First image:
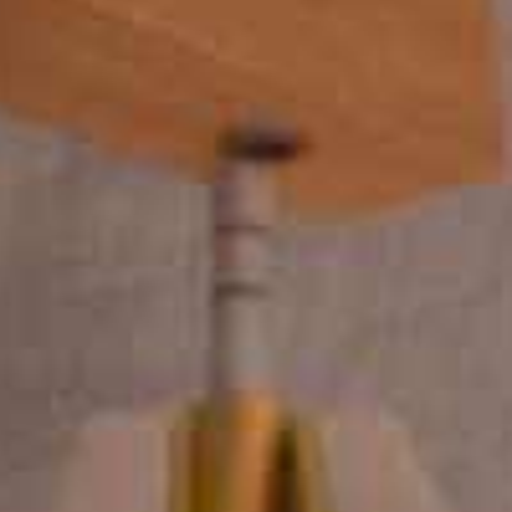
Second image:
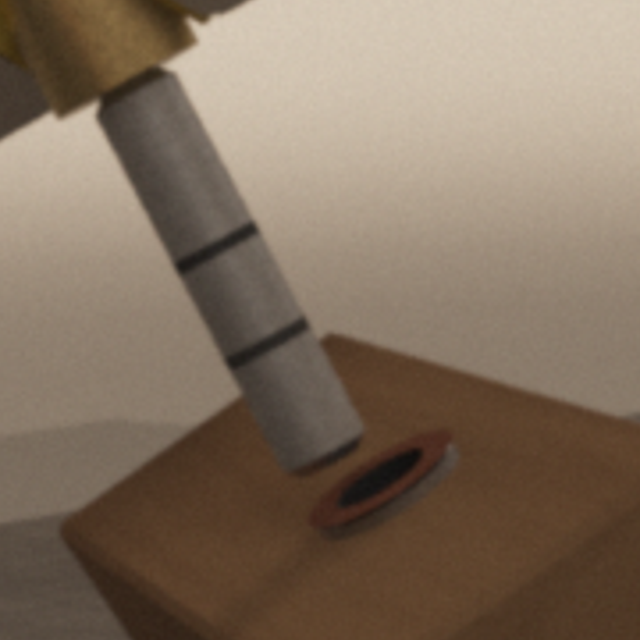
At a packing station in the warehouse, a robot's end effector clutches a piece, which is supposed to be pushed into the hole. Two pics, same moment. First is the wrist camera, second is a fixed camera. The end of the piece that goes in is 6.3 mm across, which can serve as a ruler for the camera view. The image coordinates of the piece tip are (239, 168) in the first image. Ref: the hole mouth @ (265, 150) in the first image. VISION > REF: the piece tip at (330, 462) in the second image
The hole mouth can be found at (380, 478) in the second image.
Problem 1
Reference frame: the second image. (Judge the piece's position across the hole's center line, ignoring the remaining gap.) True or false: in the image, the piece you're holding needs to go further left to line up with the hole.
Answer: False

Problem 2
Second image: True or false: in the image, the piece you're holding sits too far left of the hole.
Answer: True
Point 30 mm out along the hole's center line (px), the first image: (271, 409)
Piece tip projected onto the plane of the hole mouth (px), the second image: (348, 490)
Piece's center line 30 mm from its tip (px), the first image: (240, 414)
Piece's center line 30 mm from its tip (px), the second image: (128, 82)
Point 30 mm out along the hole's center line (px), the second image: (144, 120)
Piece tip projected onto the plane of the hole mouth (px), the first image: (239, 149)

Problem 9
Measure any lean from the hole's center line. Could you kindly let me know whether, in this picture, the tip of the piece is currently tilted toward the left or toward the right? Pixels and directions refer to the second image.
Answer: The tip is tilted toward the left.

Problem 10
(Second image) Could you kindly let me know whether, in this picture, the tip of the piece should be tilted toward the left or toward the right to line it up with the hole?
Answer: The tip should be tilted toward the right.

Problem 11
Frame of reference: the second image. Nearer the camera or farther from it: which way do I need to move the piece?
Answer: Nearer the camera.
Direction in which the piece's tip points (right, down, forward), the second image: [0.48, 0.88, 0.06]
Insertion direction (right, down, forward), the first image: [0.00, -0.92, 0.38]
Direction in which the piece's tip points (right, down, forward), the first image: [0.02, -0.83, 0.55]

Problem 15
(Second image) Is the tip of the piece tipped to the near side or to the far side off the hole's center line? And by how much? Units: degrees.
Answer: Near side, 10°
